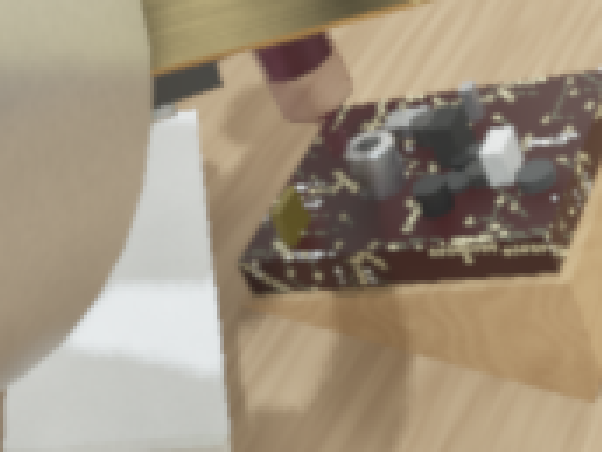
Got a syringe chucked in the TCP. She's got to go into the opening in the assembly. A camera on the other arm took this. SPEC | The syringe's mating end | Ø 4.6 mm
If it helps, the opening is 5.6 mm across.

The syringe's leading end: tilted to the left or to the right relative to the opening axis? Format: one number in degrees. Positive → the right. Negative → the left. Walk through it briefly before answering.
Leading end at [342, 151]
20 mm back along its center line: [297, 55]
If it were straight, that would be at [300, 55]
The difference has a component of 3.3 px to the left
At about 5.88 px/mm, that's 3.3 / 5.88 = 0.6 mm
Its rear end leans asin(0.6 / 20) = 2° that way, so its leading end points to the right
Answer: 2
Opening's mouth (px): [367, 143]
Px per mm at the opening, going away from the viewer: 2.6
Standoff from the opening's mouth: 0.2 mm
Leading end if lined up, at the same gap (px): [367, 143]
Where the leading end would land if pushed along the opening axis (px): [342, 152]
